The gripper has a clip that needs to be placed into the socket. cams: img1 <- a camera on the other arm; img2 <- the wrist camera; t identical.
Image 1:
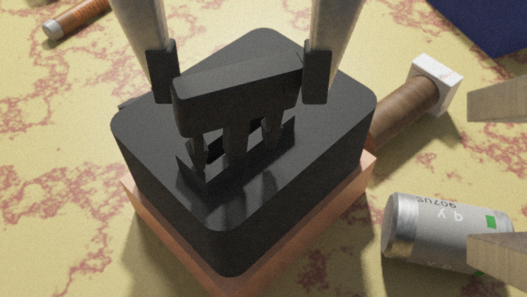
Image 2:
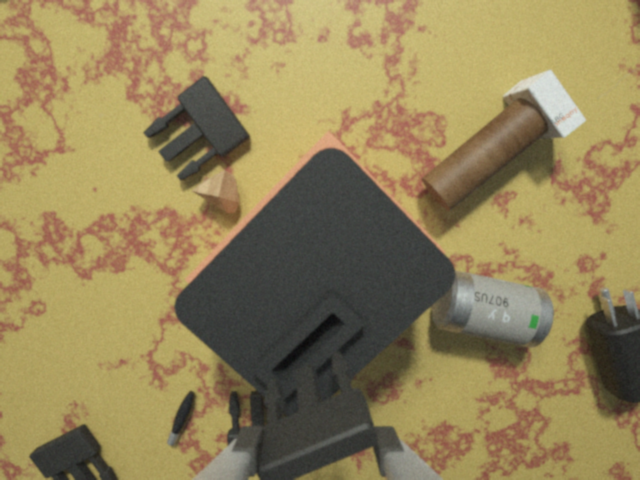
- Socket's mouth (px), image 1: (237, 133)
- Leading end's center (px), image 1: (234, 151)
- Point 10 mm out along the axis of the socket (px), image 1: (235, 116)
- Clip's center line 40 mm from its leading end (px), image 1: (238, 85)
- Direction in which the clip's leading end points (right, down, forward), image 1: [-0.09, 0.49, 0.86]
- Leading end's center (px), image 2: (306, 372)
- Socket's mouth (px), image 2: (307, 348)
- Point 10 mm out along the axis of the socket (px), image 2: (306, 359)
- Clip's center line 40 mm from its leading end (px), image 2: (316, 445)
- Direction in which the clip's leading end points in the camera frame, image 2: [-0.10, -0.33, 0.94]
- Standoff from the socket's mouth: 1.4 mm
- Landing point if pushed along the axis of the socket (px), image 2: (306, 370)
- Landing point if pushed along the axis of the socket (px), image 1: (234, 154)
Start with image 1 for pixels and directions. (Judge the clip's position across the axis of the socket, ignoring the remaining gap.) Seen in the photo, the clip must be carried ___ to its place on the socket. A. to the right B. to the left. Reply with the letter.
A
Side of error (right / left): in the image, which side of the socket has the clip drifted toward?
Left
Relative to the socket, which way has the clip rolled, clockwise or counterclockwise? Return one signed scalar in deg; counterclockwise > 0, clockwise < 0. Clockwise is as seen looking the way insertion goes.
-22
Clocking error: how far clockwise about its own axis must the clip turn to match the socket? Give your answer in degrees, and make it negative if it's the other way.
-22
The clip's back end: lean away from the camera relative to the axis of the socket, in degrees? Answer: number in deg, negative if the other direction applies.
-8
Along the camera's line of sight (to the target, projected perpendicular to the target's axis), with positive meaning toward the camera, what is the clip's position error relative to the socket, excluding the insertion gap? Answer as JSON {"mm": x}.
{"mm": 9.8}
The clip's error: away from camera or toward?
Toward the camera.
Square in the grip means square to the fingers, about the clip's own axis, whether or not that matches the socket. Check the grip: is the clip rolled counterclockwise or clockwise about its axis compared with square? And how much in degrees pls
Counterclockwise, 23°
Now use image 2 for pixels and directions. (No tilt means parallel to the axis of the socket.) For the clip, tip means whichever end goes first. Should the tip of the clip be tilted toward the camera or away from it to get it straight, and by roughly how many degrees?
Away from the camera, 7°
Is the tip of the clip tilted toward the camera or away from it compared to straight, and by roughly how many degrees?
Toward the camera, 7°
